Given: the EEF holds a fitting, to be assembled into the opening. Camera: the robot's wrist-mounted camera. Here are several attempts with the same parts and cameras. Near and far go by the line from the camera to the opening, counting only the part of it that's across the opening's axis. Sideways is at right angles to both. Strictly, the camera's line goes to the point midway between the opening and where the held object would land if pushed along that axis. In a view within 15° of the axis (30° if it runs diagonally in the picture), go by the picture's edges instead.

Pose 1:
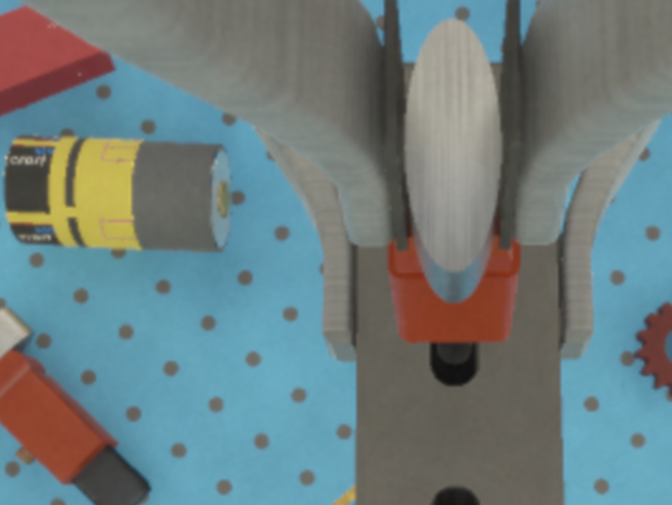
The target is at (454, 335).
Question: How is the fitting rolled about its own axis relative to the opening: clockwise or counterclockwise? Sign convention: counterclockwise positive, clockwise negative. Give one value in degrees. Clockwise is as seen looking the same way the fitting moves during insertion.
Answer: 0
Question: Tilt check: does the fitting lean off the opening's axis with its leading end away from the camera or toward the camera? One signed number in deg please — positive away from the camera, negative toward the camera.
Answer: 0
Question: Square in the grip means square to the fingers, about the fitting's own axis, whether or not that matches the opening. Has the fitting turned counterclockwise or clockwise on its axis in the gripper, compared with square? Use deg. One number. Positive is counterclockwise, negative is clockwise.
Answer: 0
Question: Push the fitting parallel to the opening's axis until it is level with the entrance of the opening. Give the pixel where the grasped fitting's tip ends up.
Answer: (454, 335)

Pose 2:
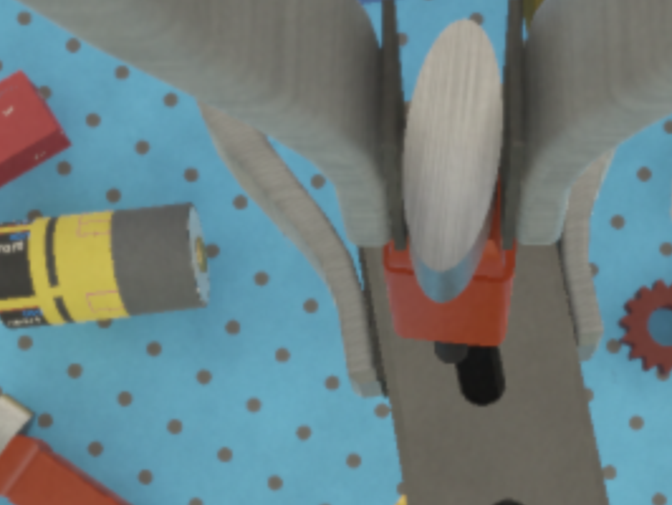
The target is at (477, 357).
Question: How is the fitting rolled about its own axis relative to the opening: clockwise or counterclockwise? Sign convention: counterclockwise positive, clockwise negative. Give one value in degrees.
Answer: -16
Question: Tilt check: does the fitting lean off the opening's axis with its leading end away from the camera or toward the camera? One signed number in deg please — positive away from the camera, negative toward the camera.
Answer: 0
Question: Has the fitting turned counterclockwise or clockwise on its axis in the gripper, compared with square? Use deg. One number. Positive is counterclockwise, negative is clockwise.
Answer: -6
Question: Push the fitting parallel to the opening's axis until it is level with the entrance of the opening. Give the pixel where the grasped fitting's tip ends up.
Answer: (454, 352)

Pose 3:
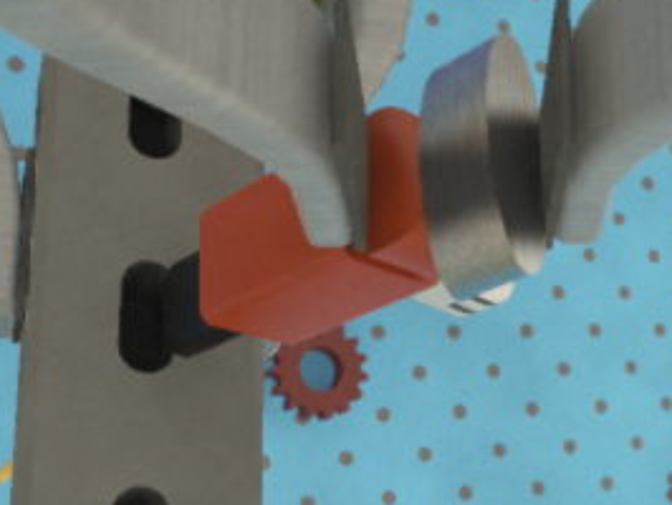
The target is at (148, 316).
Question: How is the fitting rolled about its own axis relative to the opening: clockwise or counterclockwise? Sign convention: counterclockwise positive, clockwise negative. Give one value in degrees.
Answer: 1
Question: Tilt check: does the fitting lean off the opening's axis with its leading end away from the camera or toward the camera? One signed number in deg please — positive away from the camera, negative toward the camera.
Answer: -12
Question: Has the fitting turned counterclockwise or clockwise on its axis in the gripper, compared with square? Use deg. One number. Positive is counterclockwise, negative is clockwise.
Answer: 4
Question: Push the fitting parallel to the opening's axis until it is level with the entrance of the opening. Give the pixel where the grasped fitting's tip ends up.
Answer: (173, 318)

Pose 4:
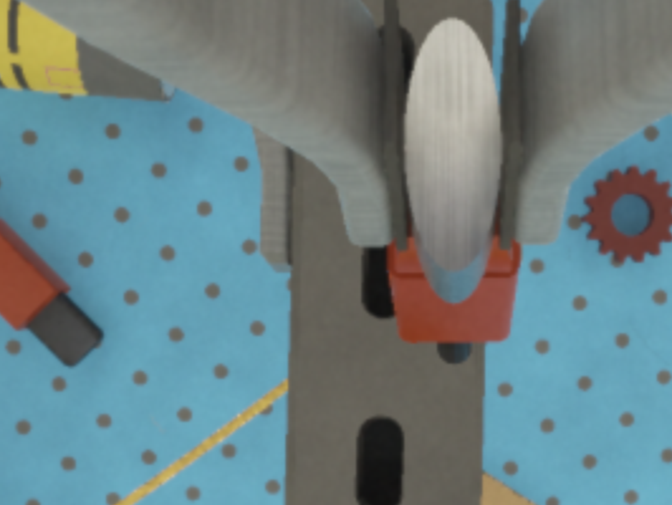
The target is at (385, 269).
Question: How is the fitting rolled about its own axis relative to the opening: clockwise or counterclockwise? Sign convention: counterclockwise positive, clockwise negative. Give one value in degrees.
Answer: 2
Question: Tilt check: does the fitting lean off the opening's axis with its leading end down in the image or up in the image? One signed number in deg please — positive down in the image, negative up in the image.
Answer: 12
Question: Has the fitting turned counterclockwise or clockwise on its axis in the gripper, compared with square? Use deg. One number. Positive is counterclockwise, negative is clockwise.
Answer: 0
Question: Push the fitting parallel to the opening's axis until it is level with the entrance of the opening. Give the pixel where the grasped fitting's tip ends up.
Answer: (452, 331)

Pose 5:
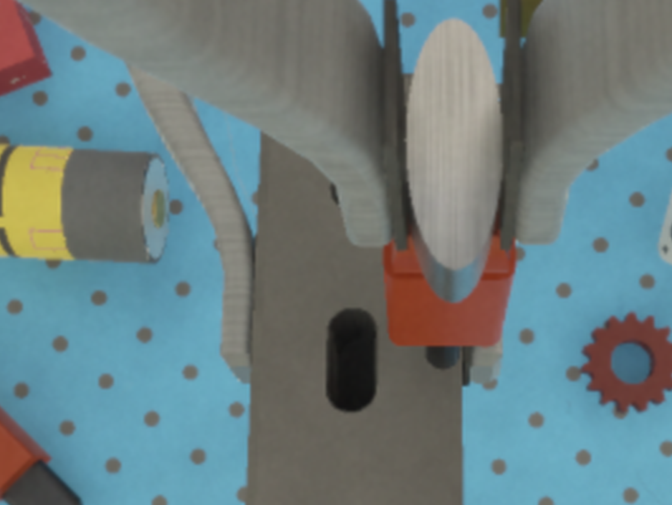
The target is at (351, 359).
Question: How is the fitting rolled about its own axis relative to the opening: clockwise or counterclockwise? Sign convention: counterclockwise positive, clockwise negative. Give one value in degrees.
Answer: 0
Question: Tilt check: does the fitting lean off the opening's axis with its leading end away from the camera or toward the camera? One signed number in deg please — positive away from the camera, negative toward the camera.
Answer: -1
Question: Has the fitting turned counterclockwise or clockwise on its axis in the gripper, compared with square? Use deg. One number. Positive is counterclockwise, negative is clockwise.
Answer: 0
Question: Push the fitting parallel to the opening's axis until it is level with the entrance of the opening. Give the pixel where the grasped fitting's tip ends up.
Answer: (442, 329)

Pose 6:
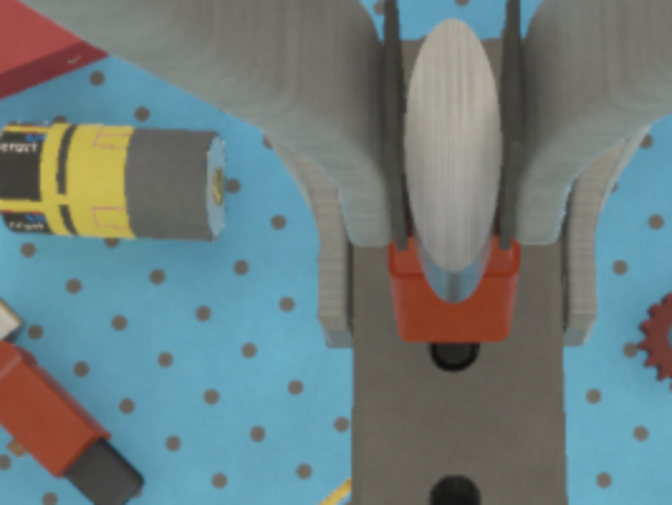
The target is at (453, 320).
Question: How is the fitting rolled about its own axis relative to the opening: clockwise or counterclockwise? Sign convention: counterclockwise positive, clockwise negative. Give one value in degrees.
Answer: 0
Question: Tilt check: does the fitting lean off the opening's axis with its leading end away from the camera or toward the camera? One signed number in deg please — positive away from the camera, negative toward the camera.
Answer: 0
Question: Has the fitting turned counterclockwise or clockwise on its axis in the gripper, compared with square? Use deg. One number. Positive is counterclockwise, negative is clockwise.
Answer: 0
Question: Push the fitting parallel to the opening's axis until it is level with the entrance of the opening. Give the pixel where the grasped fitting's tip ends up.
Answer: (453, 323)
